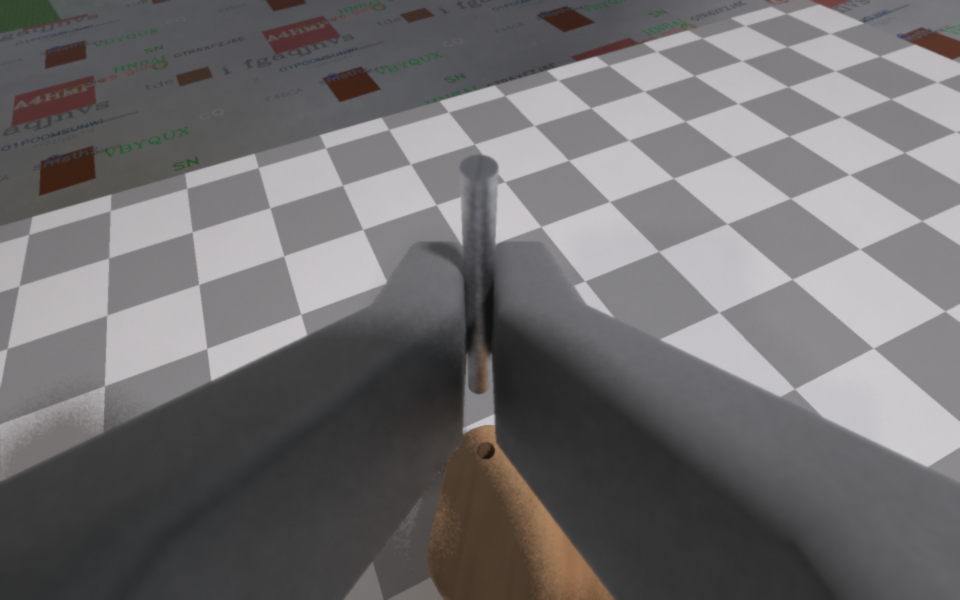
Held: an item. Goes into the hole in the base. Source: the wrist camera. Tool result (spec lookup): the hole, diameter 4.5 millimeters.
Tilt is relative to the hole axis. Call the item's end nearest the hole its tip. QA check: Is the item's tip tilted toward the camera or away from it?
The tip is tilted 3° away from the camera.
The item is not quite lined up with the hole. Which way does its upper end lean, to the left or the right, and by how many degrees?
To the right, 3°
